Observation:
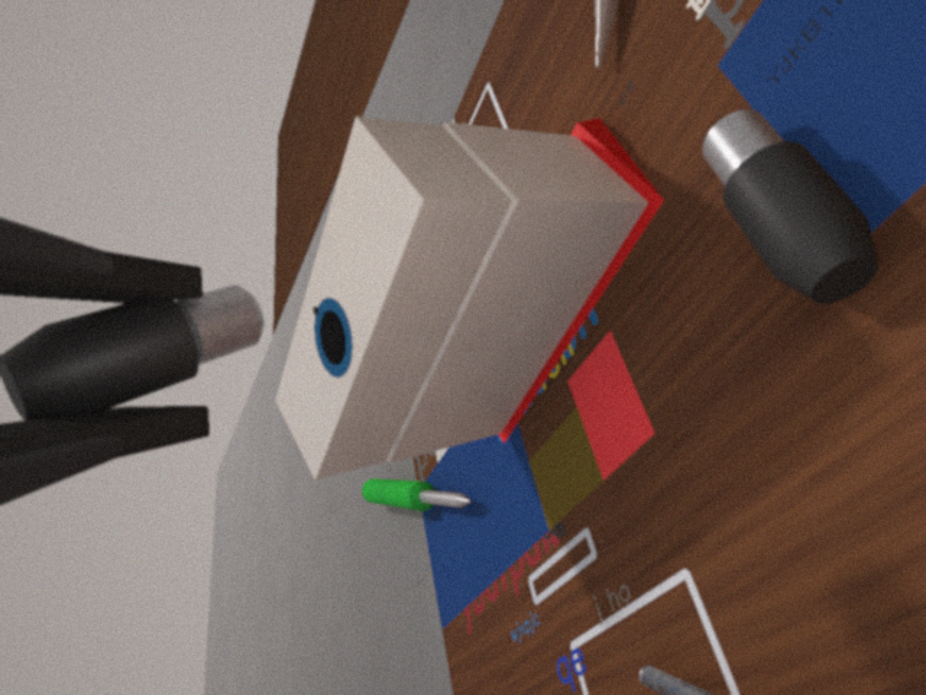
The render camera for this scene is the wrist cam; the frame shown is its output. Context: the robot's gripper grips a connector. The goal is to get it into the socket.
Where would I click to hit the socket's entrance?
[332, 337]
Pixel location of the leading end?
[251, 312]
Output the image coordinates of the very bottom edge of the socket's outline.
[336, 365]
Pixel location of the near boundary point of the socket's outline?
[345, 336]
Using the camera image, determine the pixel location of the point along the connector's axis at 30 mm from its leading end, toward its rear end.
[72, 369]
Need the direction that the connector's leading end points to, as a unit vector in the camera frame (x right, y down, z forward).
[0.69, -0.33, 0.64]
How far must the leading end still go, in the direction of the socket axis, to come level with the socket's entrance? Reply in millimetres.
22 mm
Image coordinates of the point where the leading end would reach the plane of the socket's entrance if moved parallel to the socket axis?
[361, 302]
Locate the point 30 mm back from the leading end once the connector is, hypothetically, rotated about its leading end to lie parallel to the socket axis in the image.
[58, 330]
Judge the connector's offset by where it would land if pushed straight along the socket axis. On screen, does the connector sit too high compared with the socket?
Yes
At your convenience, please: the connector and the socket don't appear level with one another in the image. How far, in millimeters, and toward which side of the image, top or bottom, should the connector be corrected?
Toward the bottom, 7 mm
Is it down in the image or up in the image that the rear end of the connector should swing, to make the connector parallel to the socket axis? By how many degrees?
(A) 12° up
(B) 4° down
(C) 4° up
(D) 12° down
A
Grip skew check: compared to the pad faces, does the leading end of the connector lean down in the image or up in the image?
up
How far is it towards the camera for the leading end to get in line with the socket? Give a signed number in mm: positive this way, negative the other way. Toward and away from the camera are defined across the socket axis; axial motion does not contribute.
-14
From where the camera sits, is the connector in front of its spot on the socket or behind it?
in front
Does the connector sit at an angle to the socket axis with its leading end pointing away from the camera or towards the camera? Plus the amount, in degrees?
away, 5°
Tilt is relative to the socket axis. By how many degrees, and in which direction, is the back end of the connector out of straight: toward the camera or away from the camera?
5°, toward the camera
